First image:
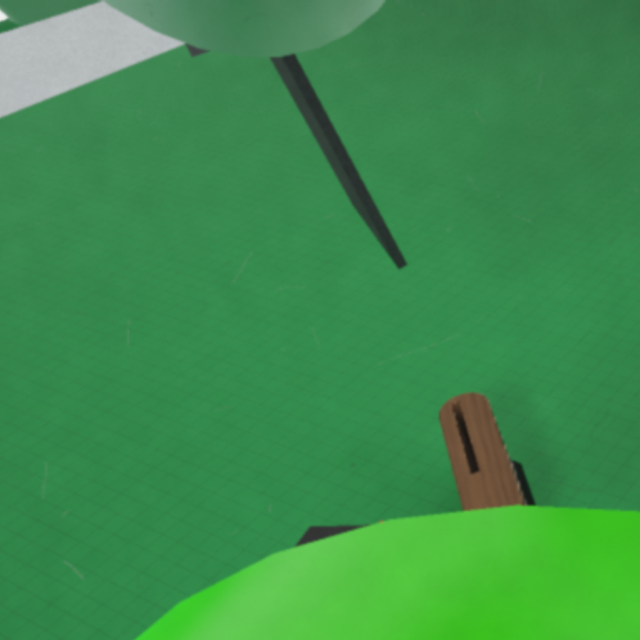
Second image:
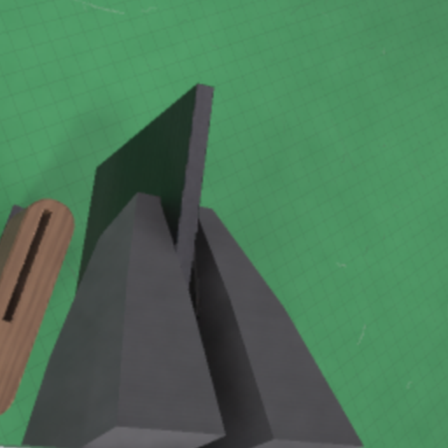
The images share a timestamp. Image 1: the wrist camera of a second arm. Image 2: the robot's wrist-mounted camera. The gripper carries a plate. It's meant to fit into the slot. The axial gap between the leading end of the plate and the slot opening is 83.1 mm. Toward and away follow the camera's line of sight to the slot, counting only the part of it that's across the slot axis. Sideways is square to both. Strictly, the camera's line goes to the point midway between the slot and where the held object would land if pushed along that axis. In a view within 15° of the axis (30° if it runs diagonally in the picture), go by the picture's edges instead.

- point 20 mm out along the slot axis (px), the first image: (447, 395)
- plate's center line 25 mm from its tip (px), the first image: (336, 155)
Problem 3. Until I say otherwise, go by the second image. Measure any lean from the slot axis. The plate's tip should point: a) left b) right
a
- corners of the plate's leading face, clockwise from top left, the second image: (96, 167), (105, 169), (80, 329), (69, 328)
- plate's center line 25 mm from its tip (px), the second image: (105, 242)
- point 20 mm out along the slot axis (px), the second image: (39, 260)
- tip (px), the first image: (379, 234)
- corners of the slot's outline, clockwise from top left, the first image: (451, 403), (458, 401), (479, 470), (470, 474)
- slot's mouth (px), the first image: (464, 435)
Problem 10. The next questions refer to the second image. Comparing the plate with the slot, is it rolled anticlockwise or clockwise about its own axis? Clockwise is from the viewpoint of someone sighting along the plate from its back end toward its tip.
anticlockwise
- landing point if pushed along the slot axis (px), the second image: (28, 263)
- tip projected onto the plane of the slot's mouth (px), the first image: (464, 436)
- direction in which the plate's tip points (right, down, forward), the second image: [-0.25, 0.20, 0.95]
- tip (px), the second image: (88, 246)
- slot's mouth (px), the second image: (28, 263)
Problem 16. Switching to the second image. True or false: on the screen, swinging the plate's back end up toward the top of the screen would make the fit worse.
False
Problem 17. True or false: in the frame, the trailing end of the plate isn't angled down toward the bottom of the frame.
False
